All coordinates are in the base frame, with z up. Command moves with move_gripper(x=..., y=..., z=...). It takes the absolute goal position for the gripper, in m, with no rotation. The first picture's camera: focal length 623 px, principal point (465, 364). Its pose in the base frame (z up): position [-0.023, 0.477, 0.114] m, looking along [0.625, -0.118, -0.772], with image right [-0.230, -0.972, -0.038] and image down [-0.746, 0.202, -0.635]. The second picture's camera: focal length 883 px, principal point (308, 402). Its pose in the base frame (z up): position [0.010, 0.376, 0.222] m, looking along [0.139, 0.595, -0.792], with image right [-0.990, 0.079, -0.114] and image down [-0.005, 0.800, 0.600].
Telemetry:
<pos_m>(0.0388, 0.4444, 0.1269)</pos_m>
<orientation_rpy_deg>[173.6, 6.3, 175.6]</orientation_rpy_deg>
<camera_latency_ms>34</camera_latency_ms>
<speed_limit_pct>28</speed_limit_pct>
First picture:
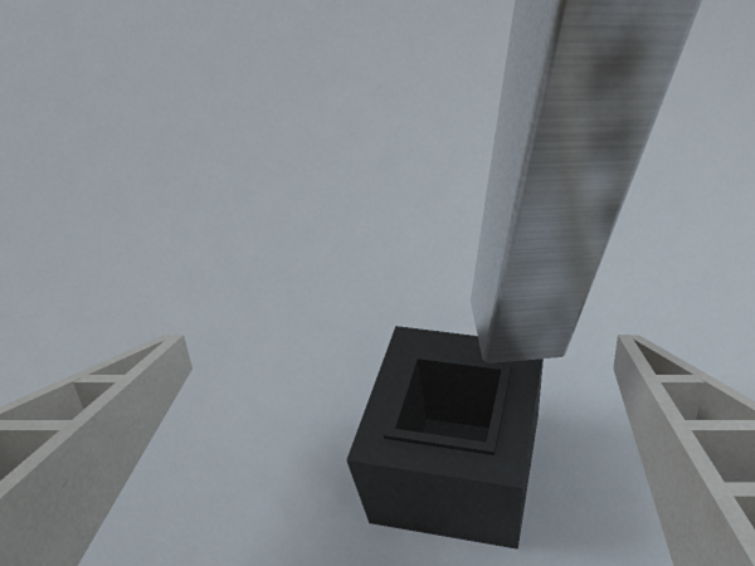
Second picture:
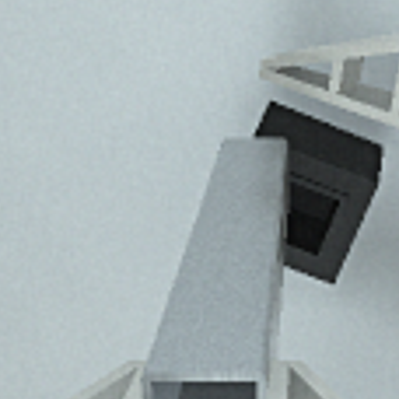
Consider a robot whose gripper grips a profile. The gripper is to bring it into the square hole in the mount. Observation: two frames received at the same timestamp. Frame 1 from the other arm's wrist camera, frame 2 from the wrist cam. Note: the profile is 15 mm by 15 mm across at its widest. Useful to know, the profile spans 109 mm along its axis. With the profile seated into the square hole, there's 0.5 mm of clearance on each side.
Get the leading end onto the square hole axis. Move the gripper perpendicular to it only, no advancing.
move_gripper(x=0.0310, y=0.4589, z=0.1269)
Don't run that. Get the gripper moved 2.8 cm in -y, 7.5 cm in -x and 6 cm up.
move_gripper(x=-0.0362, y=0.4164, z=0.1869)
